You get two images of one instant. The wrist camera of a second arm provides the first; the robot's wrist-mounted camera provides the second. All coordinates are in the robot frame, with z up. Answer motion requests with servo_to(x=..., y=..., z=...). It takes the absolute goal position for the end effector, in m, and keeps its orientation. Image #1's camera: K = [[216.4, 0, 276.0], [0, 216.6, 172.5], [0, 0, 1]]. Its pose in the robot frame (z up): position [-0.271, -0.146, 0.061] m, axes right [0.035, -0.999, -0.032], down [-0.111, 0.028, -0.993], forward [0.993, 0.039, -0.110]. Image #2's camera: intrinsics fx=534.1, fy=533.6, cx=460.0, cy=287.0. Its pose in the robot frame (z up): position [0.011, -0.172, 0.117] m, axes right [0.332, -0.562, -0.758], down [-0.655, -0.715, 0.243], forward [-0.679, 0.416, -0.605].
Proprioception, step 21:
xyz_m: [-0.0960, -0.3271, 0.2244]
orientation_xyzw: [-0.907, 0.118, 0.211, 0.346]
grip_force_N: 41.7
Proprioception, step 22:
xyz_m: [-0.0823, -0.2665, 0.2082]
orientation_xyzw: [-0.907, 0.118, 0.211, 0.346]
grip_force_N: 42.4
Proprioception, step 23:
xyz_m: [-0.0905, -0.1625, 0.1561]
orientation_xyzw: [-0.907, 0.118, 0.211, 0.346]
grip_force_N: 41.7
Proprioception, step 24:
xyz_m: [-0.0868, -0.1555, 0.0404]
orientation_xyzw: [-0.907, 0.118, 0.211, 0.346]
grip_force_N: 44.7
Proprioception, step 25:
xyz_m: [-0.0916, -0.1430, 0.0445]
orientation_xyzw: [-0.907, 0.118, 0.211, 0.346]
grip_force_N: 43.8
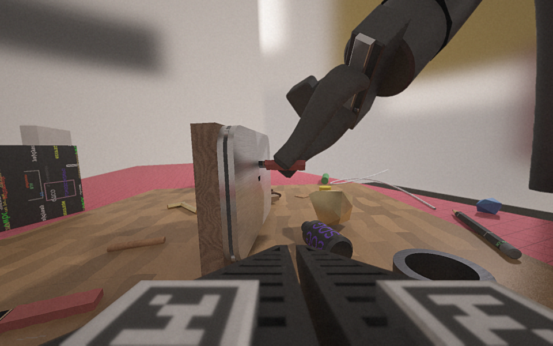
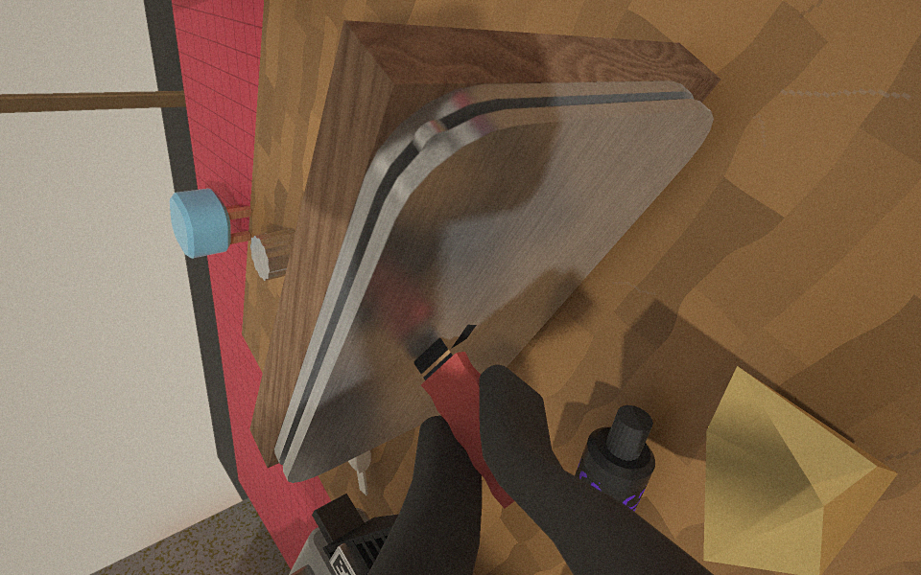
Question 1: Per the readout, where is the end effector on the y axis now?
-0.1430
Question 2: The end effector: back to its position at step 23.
servo_to(x=-0.0905, y=-0.1625, z=0.1561)
